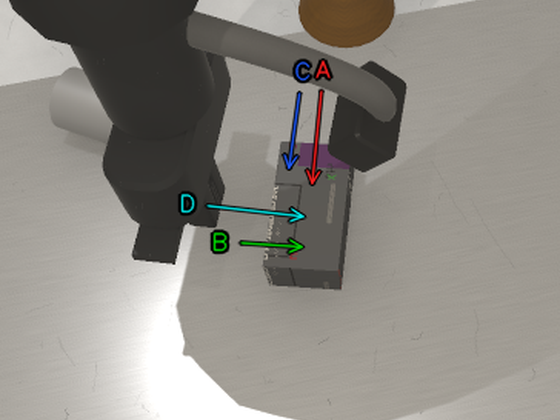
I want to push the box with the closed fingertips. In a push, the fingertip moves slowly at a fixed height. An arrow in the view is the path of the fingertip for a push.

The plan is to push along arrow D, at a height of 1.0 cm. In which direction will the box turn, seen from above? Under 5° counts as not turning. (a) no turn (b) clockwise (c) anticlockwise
a
